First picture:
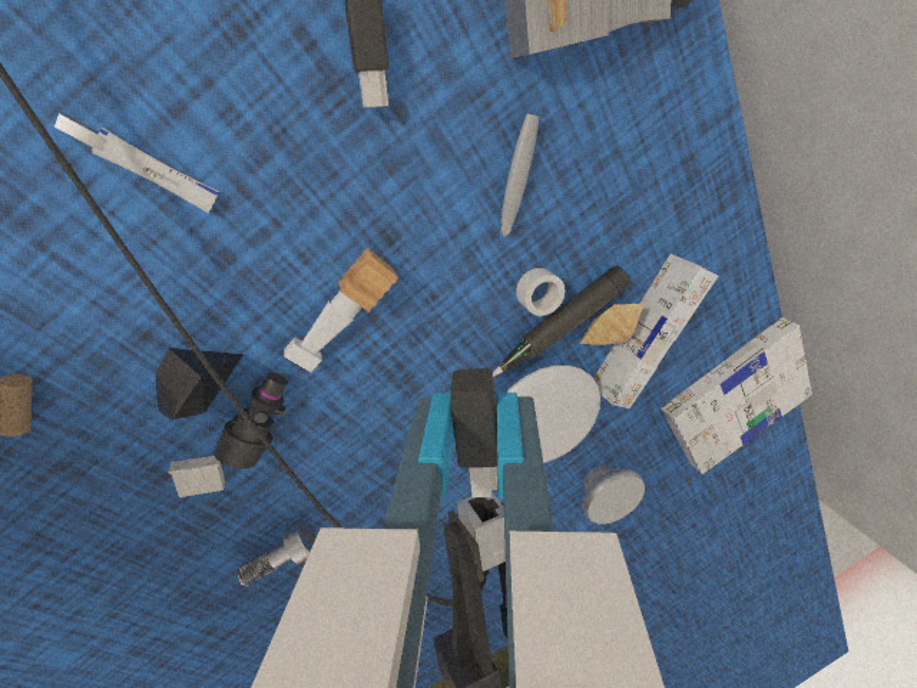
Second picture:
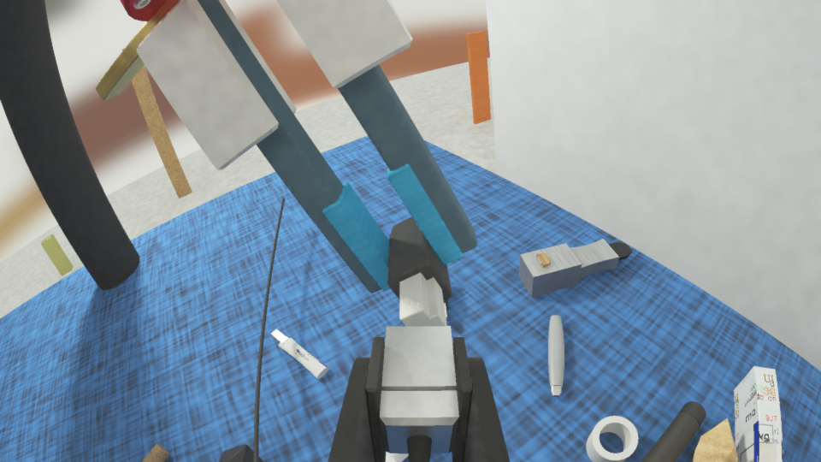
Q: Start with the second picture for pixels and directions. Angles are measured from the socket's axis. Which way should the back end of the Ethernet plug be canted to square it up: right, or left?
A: It should be canted right.
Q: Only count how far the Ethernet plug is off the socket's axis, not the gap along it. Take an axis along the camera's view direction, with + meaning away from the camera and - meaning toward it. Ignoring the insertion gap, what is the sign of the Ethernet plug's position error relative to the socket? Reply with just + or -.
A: +
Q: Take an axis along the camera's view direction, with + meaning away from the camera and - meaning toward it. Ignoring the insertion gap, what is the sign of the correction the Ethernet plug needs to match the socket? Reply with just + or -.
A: -
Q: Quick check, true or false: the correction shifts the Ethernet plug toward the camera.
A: True
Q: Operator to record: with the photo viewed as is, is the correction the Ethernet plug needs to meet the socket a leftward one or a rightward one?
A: Leftward
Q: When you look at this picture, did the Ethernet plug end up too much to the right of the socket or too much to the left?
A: right
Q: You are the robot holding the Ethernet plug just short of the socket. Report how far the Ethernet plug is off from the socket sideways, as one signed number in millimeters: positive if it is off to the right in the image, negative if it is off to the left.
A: +1 mm
